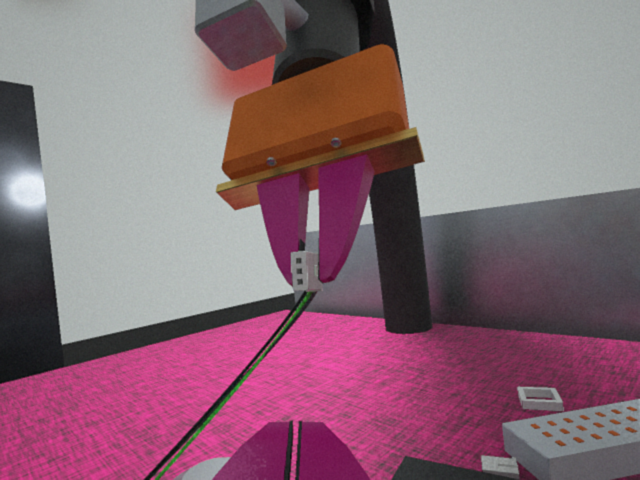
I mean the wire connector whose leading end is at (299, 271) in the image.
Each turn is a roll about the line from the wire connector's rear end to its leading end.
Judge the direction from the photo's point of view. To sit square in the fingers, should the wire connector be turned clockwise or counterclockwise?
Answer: counterclockwise
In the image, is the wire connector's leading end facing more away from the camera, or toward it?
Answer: toward
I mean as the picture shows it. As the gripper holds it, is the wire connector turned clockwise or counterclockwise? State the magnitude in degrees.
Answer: clockwise, 5°
